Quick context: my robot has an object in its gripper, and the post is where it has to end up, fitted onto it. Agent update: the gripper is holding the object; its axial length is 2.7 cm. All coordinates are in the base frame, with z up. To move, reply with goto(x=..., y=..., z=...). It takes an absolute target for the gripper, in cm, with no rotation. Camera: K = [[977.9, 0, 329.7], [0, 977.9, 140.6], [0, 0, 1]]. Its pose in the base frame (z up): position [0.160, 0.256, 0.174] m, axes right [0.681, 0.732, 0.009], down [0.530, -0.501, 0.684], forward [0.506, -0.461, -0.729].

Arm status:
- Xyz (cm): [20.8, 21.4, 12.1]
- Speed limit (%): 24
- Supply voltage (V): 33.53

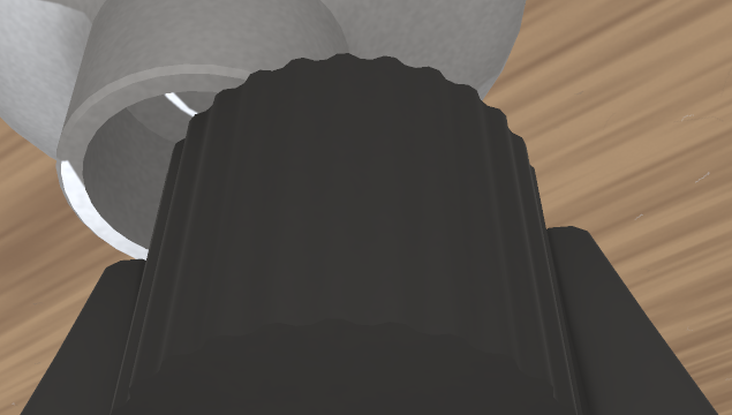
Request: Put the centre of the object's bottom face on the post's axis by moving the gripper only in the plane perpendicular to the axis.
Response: goto(x=19.8, y=20.6, z=12.1)
